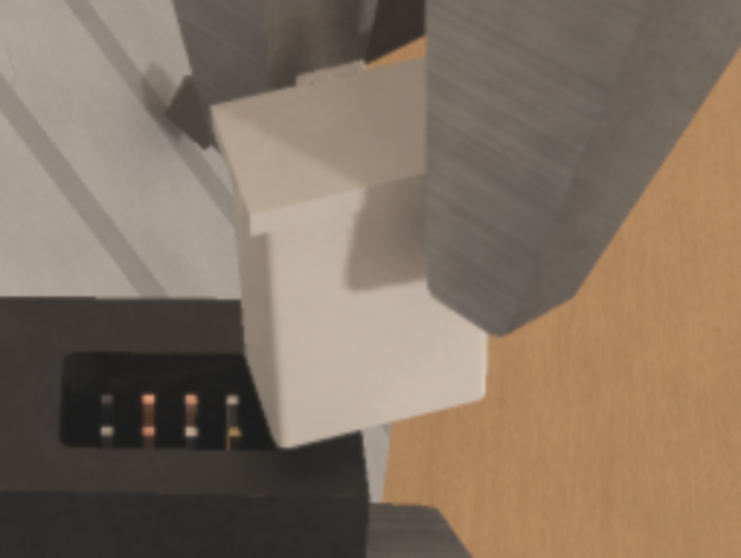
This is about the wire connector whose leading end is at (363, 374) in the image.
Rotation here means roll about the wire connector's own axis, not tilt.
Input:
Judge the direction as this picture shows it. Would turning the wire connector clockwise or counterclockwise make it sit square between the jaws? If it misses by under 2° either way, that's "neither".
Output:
counterclockwise
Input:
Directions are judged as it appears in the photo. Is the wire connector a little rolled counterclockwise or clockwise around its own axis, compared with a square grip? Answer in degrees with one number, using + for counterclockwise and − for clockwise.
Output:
-28
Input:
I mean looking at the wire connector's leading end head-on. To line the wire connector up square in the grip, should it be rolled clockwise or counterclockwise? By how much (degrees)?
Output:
28° clockwise
